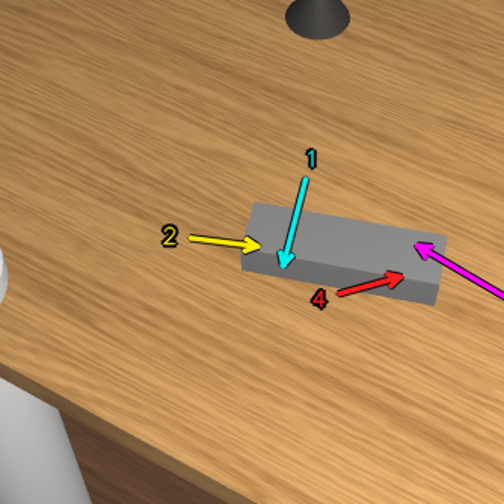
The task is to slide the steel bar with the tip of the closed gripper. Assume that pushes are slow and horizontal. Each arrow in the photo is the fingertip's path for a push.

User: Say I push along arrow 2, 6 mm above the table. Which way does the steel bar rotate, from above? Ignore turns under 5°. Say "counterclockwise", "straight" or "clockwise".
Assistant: straight
